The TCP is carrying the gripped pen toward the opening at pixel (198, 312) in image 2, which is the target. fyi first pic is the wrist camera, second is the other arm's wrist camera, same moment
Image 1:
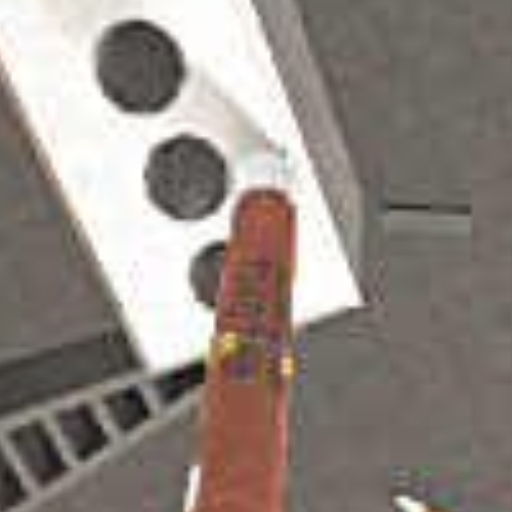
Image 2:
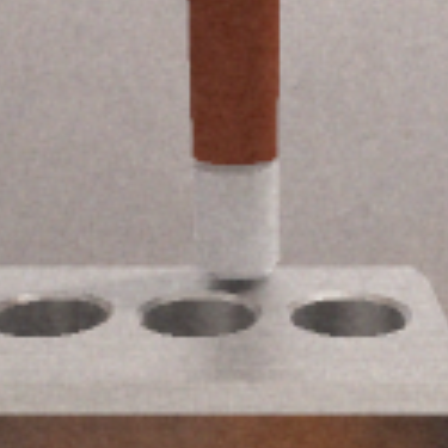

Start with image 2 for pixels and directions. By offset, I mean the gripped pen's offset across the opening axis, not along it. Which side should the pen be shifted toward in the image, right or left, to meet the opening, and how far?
Left, 4 mm
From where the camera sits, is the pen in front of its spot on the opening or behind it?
behind
